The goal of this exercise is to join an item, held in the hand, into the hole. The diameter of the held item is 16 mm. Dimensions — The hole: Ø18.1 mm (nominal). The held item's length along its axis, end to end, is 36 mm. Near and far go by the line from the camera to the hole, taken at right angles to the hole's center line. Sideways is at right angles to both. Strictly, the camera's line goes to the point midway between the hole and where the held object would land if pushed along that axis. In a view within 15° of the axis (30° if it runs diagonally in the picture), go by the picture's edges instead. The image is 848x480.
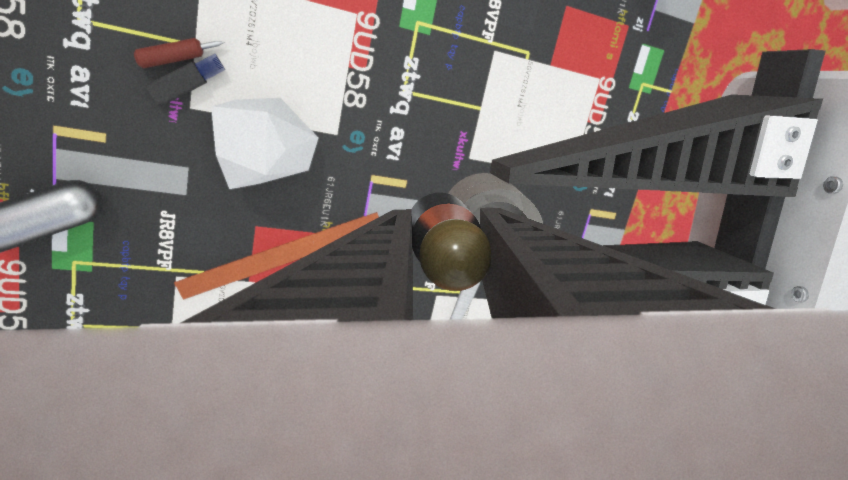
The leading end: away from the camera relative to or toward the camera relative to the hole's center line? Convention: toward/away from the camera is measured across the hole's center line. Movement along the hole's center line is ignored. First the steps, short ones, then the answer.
Leading end at (438, 223), hole at (497, 236)
Gap along the axis ≈ 0.6 mm
Pushed straight in, it lands at (438, 222)
Its miss has a component of 36.6 px toward the camera
Scale that way ≈ 3.72 px/mm
Offset = 36.6 / 3.72 = 9.8 mm
Answer: toward
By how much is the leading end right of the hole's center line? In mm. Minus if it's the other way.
-12.1
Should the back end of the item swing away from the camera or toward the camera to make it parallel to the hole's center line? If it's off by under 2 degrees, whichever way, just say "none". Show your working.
Leading end at (438, 223)
30 mm back along its center line: (456, 256)
If it were straight, that would be at (449, 263)
The difference has a component of 3.0 px toward the camera
At about 4.77 px/mm, that's 3.0 / 4.77 = 0.6 mm
Its back end leans asin(0.6 / 30) = 1° that way, so its leading end points away from the camera
Answer: none
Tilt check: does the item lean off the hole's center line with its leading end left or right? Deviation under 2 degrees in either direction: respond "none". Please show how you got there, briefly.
Leading end at (438, 223)
30 mm back along its center line: (456, 256)
If it were straight, that would be at (449, 263)
The difference has a component of 8.7 px right
At about 5.06 px/mm, that's 8.7 / 5.06 = 1.7 mm
Its back end leans asin(1.7 / 30) = 3° that way, so its leading end points left
Answer: left
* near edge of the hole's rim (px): (483, 205)
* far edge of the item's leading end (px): (451, 248)
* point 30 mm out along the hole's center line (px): (523, 278)
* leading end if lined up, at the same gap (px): (497, 236)
